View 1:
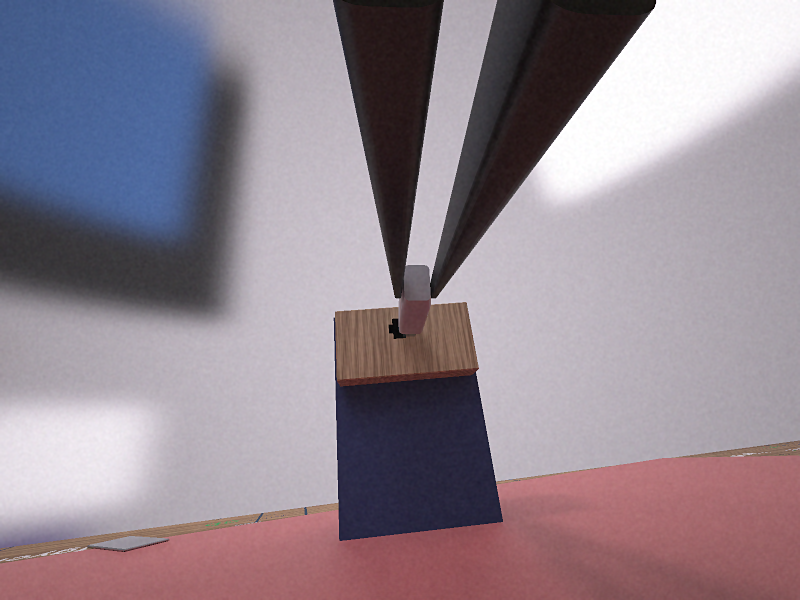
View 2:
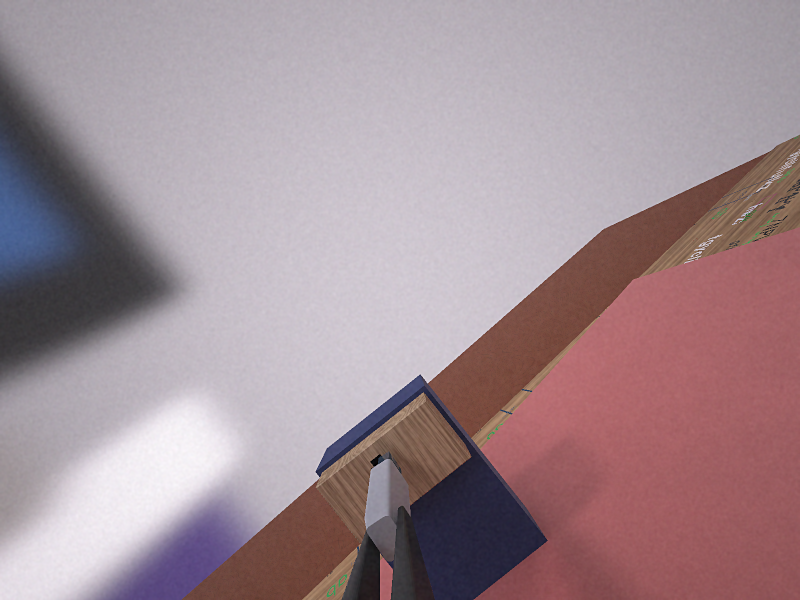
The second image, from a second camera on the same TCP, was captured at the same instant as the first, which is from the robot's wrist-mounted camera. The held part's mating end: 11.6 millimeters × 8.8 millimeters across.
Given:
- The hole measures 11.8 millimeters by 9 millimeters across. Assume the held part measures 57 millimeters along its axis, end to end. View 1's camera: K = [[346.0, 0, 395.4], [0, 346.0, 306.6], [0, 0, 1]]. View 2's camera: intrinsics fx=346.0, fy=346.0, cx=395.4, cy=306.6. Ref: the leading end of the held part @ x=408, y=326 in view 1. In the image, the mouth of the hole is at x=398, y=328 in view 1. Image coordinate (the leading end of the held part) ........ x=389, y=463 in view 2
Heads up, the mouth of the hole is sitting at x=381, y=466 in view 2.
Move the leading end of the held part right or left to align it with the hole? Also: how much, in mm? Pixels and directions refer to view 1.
Left, 5.2 mm

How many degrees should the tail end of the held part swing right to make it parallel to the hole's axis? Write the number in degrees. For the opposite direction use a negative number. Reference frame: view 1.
0.3

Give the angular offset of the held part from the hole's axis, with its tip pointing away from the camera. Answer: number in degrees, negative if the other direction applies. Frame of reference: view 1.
1.7

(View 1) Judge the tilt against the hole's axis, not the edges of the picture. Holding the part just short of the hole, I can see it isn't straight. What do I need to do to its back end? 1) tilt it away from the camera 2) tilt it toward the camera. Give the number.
1

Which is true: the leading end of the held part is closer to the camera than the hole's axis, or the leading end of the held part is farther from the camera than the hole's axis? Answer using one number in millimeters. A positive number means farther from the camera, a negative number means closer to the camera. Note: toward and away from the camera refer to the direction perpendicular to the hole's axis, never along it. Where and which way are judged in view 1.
1.0

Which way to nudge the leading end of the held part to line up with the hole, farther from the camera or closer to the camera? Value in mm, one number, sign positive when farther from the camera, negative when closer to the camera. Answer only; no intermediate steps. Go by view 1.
-1.0

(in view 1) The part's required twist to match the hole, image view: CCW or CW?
CCW

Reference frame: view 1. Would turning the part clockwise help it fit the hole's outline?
No.

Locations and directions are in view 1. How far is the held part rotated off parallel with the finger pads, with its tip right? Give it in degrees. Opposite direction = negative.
0.6
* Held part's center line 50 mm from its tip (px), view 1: x=415, y=289
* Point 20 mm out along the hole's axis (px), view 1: x=400, y=315
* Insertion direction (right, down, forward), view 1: [-0.04, 0.39, 0.92]
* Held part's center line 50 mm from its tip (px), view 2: x=388, y=526
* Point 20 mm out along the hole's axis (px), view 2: x=380, y=485
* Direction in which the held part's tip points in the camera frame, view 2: [-0.01, -0.03, 1.00]
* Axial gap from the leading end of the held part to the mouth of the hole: 3.0 mm
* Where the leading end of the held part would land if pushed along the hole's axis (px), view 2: x=389, y=460
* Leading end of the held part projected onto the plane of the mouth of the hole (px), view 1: x=408, y=328
